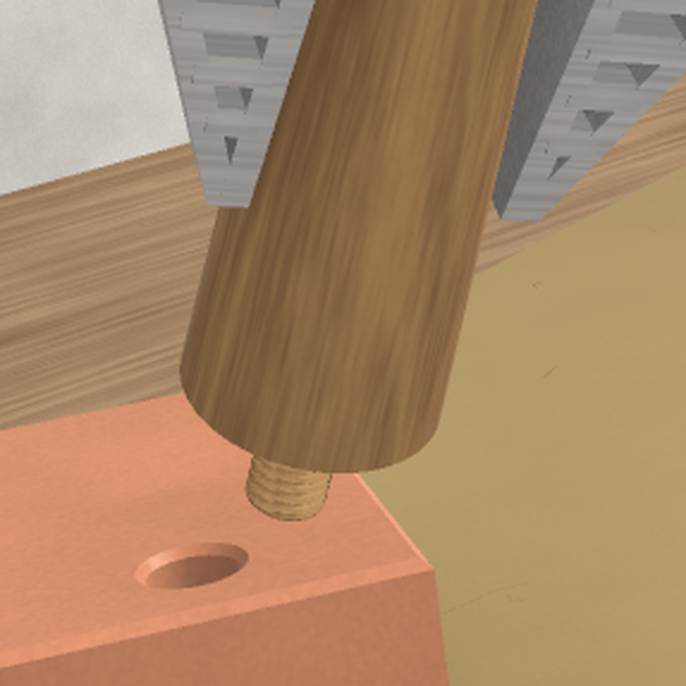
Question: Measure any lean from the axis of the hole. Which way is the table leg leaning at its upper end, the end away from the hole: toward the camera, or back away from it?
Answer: Toward the camera
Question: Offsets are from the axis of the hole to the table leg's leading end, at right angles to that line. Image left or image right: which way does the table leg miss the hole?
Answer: Image right
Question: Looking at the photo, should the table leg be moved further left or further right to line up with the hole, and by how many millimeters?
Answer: Further left, 10 mm
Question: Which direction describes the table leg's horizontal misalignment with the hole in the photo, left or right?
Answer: Right
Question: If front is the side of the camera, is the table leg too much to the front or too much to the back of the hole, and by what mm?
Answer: Too much to the front, 2 mm.
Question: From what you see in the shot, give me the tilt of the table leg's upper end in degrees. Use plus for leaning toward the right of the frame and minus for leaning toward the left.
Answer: 16°
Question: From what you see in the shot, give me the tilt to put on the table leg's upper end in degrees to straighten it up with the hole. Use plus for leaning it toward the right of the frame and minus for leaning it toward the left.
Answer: -16°
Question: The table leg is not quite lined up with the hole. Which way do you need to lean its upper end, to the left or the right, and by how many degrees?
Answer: To the left, 16°
